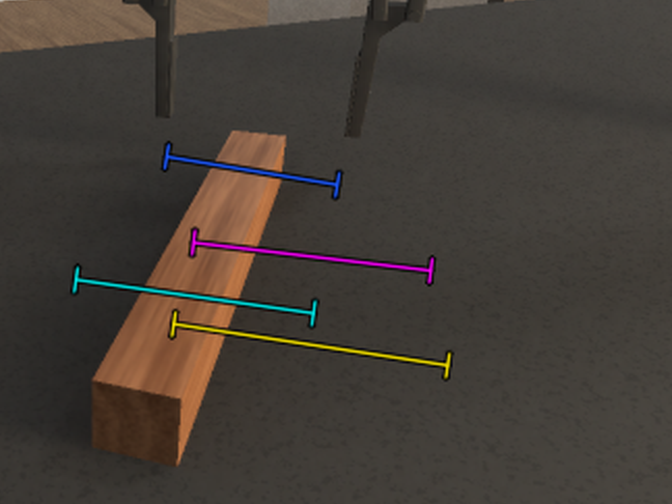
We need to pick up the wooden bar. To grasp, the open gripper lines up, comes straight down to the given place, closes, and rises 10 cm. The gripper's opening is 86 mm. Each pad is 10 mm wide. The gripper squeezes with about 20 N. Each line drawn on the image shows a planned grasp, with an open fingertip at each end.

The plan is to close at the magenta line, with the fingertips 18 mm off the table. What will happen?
A finger hits the wooden bar on the way in.
